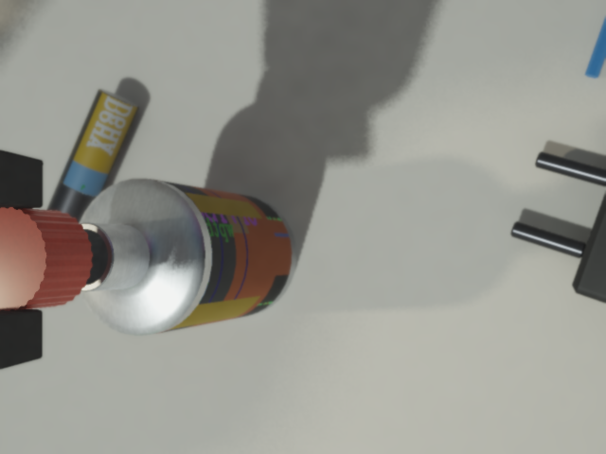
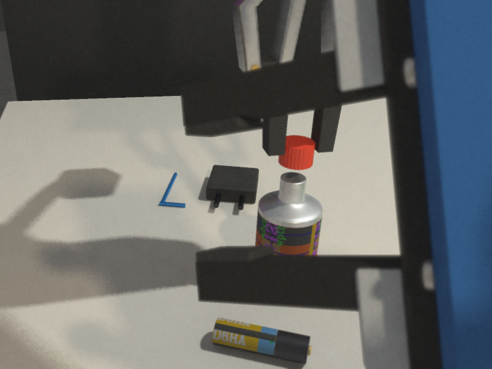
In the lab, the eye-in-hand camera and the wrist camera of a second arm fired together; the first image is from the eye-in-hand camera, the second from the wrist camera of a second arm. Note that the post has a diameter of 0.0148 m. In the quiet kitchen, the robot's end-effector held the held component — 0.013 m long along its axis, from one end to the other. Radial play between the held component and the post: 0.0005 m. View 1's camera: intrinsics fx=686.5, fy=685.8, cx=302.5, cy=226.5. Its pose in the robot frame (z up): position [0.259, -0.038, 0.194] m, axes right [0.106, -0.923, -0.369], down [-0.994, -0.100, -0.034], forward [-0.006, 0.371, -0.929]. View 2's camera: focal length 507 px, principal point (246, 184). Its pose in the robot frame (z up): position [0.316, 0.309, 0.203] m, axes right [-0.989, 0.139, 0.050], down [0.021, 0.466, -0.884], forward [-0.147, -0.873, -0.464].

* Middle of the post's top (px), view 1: (84, 257)
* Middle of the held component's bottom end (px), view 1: (53, 258)
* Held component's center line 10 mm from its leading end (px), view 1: (15, 258)
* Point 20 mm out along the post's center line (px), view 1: (13, 257)
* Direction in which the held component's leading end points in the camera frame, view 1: [0.37, 0.03, 0.93]
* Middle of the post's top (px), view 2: (293, 177)
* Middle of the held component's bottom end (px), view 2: (295, 162)
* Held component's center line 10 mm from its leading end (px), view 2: (297, 146)
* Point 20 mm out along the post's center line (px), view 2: (296, 145)
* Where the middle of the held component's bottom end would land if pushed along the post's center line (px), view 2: (293, 177)
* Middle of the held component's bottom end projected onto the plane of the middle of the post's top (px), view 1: (84, 258)
